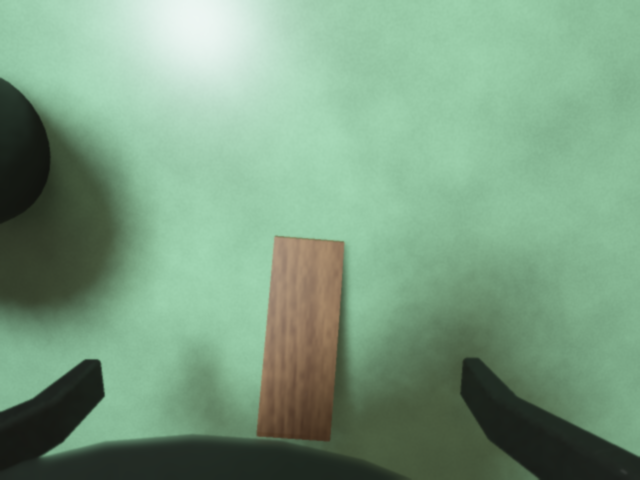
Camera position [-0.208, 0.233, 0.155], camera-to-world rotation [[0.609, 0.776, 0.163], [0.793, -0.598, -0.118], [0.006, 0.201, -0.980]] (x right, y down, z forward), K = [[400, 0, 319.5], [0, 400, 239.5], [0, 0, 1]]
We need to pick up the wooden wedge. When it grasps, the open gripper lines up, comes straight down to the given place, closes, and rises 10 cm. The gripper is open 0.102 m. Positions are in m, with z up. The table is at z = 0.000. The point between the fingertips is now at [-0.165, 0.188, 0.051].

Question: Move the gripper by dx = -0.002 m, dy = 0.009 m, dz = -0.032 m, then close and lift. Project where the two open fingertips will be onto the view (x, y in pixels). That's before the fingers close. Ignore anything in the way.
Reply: [164, 313] and [447, 312]

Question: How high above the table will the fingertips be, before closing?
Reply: 0.019 m

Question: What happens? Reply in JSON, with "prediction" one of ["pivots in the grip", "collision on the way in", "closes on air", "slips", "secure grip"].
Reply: {"prediction": "closes on air"}

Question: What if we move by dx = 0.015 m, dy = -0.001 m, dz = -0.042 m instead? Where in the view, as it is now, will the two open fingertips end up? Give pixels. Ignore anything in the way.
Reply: [183, 349] and [443, 348]
